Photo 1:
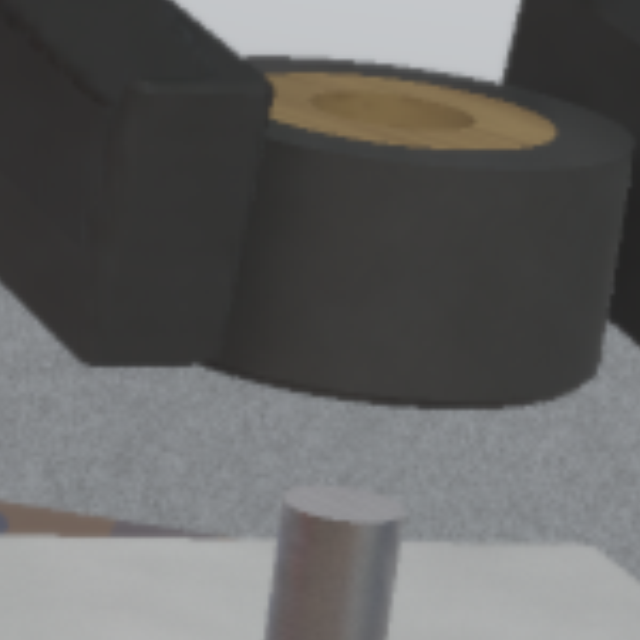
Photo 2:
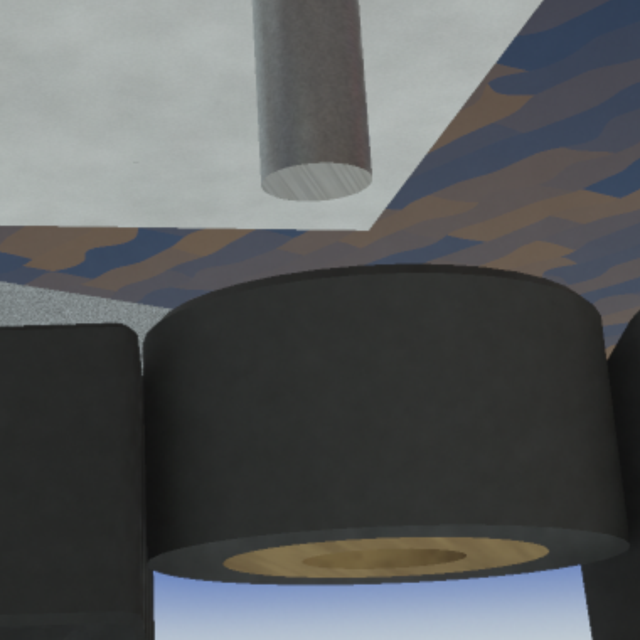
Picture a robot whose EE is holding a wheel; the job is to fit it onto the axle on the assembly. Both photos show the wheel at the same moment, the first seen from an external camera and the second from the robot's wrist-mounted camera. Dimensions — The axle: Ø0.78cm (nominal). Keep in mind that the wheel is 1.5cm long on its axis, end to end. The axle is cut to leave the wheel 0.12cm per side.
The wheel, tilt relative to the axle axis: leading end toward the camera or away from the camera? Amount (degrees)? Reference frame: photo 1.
0°
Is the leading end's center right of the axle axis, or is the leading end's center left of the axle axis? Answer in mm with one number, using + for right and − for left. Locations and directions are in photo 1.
-0.4
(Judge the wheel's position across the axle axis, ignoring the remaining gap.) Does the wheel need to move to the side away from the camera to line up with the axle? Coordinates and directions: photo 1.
Yes
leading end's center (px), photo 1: (359, 344)
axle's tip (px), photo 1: (343, 503)
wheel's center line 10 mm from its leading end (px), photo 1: (381, 188)
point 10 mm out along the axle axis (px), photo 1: (364, 352)
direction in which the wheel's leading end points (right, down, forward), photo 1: [-0.10, 0.95, 0.30]
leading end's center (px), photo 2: (367, 328)
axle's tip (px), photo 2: (316, 182)
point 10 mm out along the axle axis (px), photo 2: (325, 320)
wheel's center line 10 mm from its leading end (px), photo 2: (378, 480)
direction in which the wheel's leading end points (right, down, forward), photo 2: [-0.02, -0.94, 0.35]
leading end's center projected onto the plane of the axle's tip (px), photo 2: (355, 165)
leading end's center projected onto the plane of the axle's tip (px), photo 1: (334, 520)
